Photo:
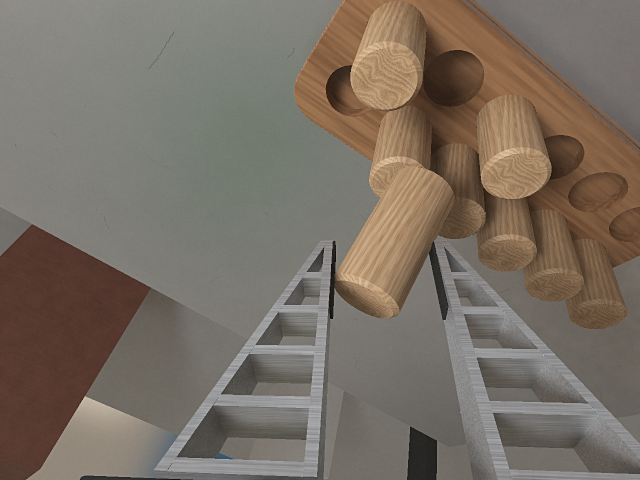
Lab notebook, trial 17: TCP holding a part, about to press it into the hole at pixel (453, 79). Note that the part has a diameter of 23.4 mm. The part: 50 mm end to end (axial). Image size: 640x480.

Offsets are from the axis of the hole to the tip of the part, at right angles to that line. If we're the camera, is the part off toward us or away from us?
away from us
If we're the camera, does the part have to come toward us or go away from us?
toward us
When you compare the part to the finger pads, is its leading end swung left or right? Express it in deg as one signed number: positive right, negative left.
27
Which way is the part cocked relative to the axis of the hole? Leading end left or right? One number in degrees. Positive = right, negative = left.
20
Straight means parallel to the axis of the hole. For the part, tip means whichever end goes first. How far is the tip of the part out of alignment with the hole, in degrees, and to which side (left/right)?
20 degrees, right
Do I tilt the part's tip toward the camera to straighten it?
No.
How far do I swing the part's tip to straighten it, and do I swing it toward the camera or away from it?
10°, away from the camera
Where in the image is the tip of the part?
(424, 187)
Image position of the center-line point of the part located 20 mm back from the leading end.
(401, 229)
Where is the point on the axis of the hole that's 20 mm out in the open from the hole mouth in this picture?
(453, 103)
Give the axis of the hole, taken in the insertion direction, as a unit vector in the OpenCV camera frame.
[0.20, -0.71, 0.68]
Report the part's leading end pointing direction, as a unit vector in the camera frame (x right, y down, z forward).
[0.49, -0.76, 0.42]
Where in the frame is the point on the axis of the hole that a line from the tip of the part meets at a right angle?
(454, 145)
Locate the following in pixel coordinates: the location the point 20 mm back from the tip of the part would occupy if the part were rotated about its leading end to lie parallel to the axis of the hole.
(422, 225)
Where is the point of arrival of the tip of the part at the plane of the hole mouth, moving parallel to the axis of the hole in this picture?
(428, 119)
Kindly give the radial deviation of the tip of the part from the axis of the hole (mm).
20
